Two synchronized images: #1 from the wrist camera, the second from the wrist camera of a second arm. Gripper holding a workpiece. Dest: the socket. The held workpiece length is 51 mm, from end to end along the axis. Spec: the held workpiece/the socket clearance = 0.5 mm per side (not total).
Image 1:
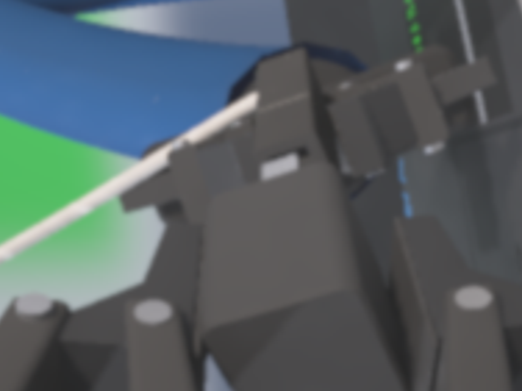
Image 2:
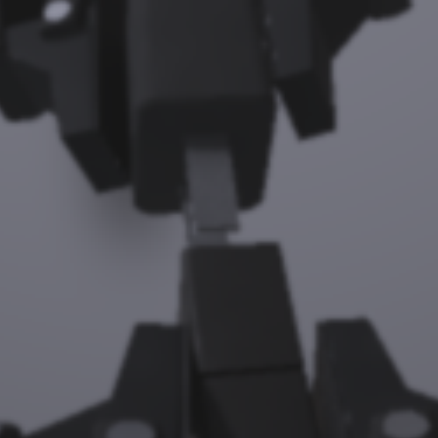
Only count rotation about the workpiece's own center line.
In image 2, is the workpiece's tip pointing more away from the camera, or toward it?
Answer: toward

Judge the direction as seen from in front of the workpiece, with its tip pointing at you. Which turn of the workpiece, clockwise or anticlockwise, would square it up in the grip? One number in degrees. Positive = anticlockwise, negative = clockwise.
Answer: +21
